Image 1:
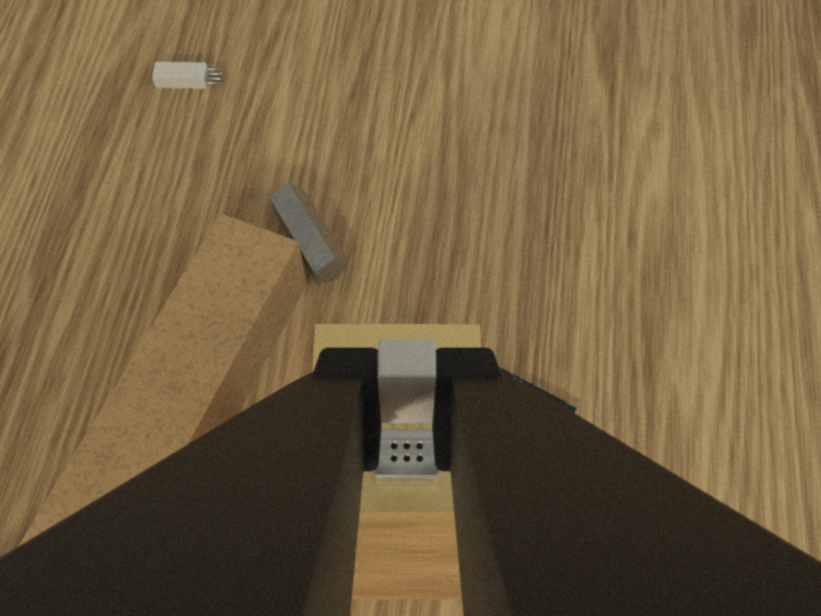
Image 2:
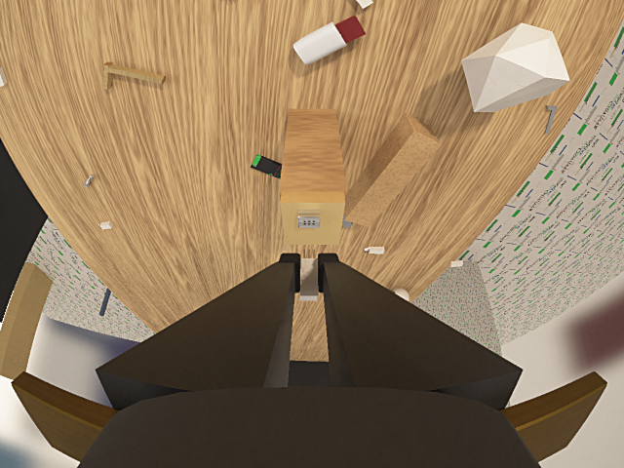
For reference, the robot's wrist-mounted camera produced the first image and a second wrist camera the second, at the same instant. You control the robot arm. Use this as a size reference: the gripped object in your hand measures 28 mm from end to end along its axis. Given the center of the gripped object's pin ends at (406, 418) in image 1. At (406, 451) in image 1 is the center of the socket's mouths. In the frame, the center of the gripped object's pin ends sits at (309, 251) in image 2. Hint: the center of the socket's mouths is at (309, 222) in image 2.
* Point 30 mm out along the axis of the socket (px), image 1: (407, 397)
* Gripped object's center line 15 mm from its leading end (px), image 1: (406, 388)
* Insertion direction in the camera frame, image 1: [-0.01, 0.45, 0.89]
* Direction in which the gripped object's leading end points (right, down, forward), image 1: [0.00, 0.45, 0.89]
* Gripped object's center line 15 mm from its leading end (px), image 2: (309, 275)
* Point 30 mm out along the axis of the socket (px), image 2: (308, 268)
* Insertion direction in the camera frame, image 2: [0.01, -0.81, 0.58]
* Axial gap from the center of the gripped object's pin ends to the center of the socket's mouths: 19.2 mm
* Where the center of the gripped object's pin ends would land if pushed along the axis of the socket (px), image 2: (309, 223)
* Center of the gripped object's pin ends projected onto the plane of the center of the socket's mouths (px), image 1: (406, 451)
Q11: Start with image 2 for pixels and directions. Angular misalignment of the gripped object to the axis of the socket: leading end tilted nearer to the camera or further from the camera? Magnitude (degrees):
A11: 0°
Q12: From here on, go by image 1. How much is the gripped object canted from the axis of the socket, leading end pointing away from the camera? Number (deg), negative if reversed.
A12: 0
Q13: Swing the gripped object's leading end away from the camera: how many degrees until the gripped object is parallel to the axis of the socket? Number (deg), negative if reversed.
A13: 0
